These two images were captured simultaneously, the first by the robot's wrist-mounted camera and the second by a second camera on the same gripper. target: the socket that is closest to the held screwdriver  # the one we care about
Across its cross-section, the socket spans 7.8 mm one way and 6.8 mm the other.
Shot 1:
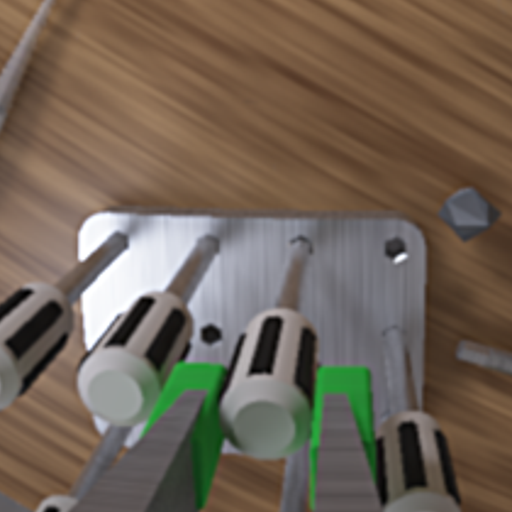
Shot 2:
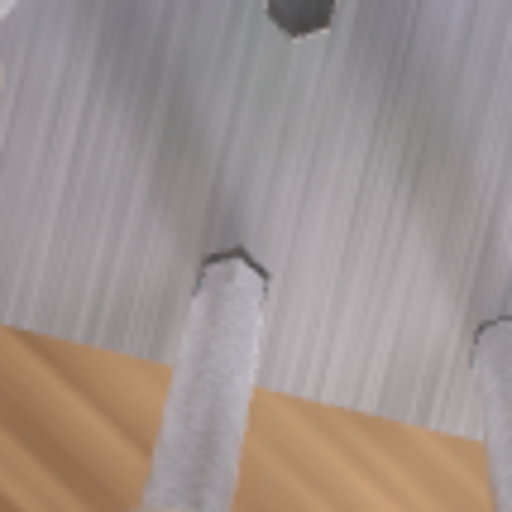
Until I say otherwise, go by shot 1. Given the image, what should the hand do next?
It's lined up and straight, so push it straight in.
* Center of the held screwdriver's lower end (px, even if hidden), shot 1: x=300, y=249
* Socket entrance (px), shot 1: x=301, y=248
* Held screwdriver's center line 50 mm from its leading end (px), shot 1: x=290, y=300
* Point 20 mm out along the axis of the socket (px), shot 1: x=297, y=266
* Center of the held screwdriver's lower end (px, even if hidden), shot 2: x=230, y=290
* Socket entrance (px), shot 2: x=231, y=285
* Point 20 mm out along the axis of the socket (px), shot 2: x=219, y=346
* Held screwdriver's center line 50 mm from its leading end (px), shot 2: x=194, y=468
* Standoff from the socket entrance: 1.6 mm
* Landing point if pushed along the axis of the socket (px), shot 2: x=231, y=285
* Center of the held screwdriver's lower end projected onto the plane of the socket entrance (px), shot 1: x=301, y=248
